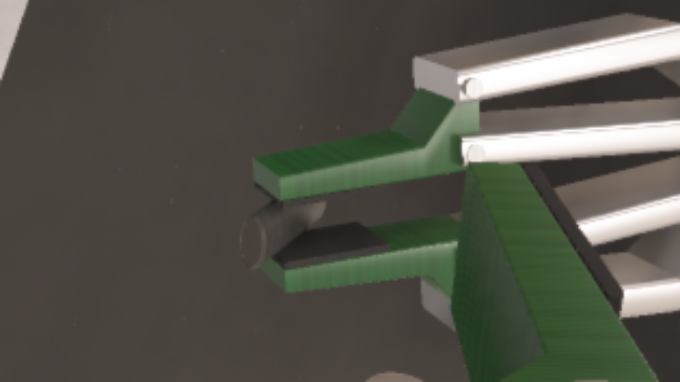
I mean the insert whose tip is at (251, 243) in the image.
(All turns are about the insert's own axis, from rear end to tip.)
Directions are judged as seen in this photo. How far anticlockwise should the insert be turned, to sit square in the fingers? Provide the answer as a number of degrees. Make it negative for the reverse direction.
8
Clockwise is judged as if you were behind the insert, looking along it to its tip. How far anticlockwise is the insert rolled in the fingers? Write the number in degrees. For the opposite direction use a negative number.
8
